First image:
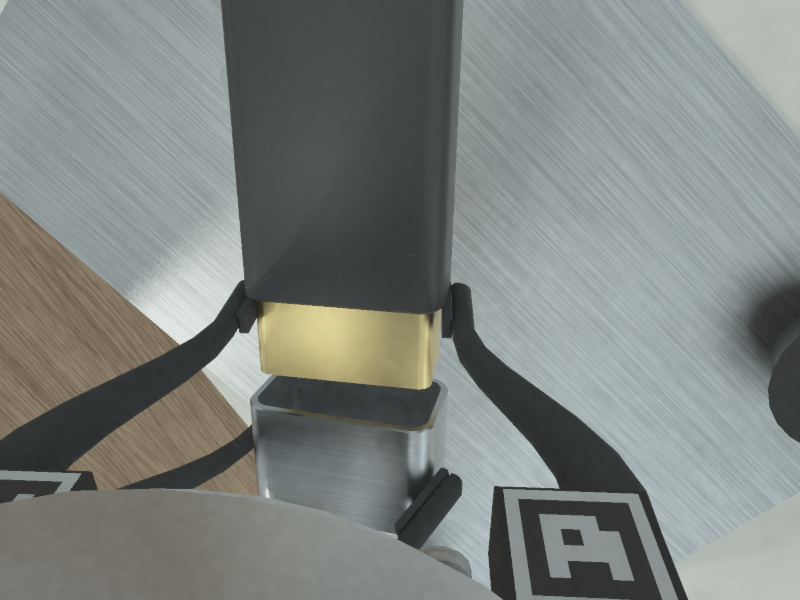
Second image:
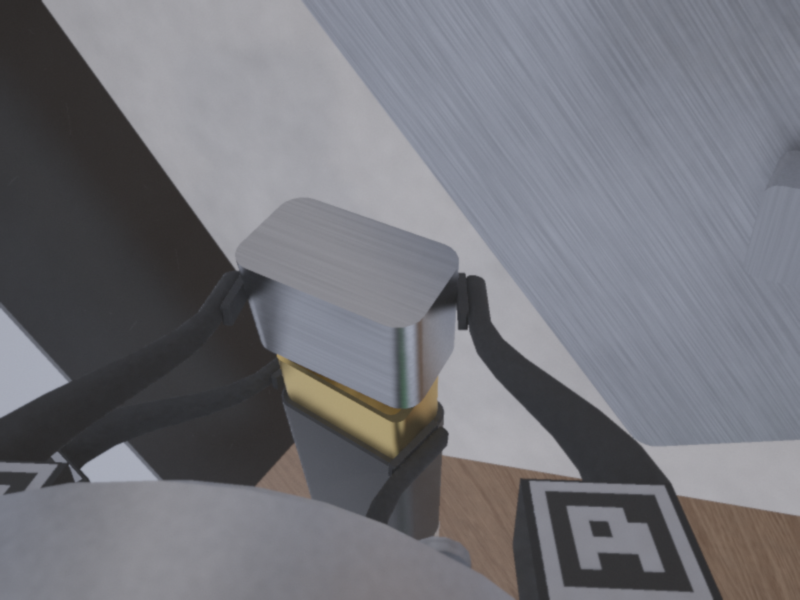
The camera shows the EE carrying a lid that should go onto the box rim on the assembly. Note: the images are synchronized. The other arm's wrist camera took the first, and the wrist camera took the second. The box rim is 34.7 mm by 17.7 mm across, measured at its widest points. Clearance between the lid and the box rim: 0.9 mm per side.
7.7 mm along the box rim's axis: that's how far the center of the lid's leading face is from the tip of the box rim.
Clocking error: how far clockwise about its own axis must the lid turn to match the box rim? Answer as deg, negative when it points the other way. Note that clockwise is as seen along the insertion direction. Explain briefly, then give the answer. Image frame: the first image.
Across its leading end, its midline runs from (265,380) to (442,405)
Matched to the box rim, that would run from (262,383) to (443,401)
So it's rolled about 4° counterclockwise
Answer: 4
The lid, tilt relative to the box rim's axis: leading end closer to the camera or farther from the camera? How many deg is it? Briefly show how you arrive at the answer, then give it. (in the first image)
Leading end at (351,392)
20 mm back along its center line: (352,470)
If it were straight, that would be at (352,470)
The difference has a component of 0.4 px closer to the camera
At about 2.78 px/mm, that's 0.4 / 2.78 = 0.1 mm
Its rear end leans asin(0.1 / 20) = 0° that way
Answer: 0 degrees
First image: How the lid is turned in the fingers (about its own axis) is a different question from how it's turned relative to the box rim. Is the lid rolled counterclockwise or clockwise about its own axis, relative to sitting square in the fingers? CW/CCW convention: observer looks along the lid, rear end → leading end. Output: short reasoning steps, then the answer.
Across its leading end, its midline runs from (265,380) to (442,405)
Square in the fingers, that would run from (290,363) to (424,426)
So it's rolled about 26° clockwise
Answer: Clockwise
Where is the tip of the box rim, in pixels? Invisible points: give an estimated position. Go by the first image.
(352,361)
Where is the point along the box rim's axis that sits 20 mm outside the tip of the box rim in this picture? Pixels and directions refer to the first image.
(353,442)
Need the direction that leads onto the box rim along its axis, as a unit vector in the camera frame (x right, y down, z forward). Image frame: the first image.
[0.01, -0.93, -0.37]
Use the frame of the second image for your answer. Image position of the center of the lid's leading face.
(356,340)
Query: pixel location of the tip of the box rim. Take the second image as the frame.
(356,361)
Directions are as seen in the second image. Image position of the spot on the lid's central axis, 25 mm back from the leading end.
(345,256)
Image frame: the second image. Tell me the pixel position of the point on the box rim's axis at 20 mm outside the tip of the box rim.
(348,301)
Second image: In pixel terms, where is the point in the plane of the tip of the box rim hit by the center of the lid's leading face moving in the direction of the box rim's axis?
(359,361)
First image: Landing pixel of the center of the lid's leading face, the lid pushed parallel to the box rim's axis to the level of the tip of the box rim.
(350,360)
